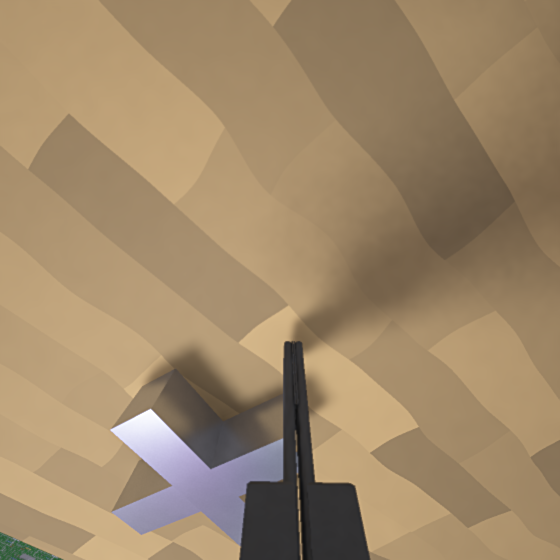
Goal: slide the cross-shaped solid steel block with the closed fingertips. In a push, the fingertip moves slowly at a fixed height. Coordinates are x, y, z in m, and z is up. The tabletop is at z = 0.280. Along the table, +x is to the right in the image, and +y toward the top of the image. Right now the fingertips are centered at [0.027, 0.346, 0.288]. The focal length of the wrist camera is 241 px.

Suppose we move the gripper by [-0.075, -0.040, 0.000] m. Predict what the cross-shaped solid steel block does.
It slides, and turns counterclockwise by about 25° (seen from above).

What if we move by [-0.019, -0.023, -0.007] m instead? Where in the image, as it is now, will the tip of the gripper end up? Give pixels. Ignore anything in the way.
[257, 380]

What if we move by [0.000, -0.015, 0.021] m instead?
[293, 411]

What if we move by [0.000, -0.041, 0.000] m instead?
[291, 415]
